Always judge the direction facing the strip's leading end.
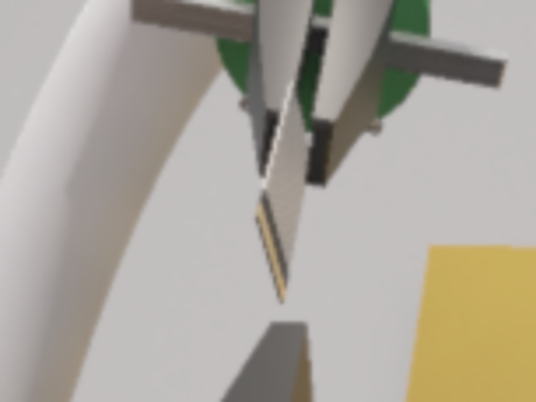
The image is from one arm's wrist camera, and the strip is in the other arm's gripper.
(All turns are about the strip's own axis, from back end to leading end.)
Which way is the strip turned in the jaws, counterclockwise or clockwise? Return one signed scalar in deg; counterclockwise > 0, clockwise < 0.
20

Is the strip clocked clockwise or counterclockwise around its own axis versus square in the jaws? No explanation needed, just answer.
counterclockwise
